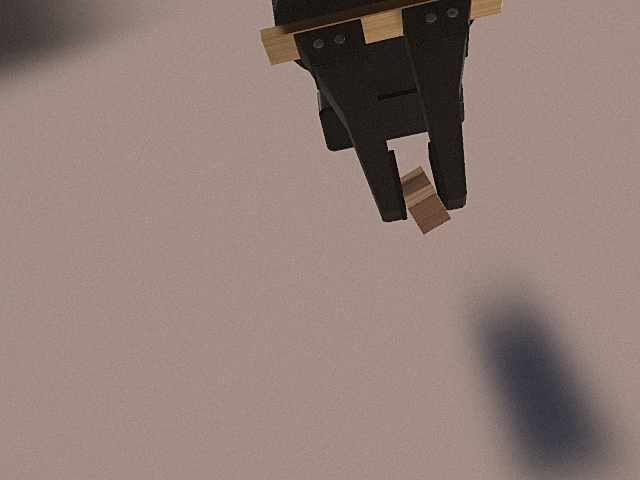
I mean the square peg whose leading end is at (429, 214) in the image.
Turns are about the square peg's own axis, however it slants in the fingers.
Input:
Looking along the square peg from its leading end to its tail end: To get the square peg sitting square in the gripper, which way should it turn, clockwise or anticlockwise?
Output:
clockwise

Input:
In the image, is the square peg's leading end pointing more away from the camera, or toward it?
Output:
toward
